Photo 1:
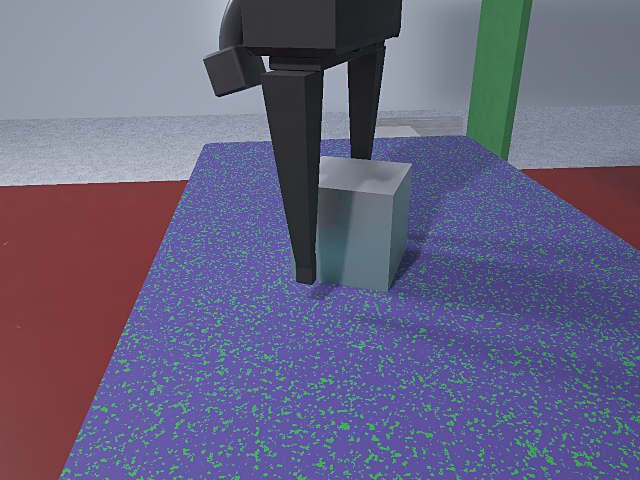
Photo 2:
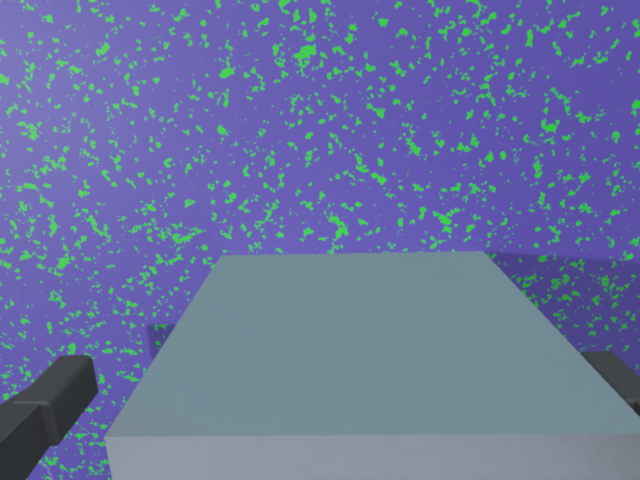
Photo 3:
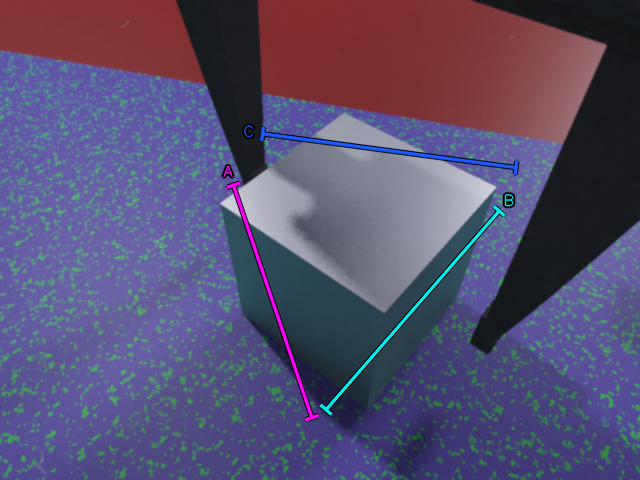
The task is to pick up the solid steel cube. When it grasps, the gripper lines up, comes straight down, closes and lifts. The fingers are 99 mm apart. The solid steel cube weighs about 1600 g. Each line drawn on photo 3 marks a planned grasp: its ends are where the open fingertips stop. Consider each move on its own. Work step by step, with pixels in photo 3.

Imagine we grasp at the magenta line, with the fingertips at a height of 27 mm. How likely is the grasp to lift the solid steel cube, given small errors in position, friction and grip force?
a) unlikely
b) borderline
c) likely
Open fingertips: [233, 185] and [311, 417]
Way in: clear.
The fingers overlap it by 32 mm from their tips.
They meet a corner or a slope.
That's too steep for friction to hold.
Answer: a

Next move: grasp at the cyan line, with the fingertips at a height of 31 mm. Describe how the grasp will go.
Open fingertips: [326, 409] and [499, 210]
Way in: clear.
The fingers overlap it by 28 mm from their tips.
Width at the pads: 59 mm
Once gripped, the pads press on it head-on.
Weight: about 1600 g
Center of mass: [355, 257], 29 mm horizontally from the middle of where it's gripped
That's more twist than the pads can resist.
Answer: It swings in the fingers, since they grip too far from its center of mass.
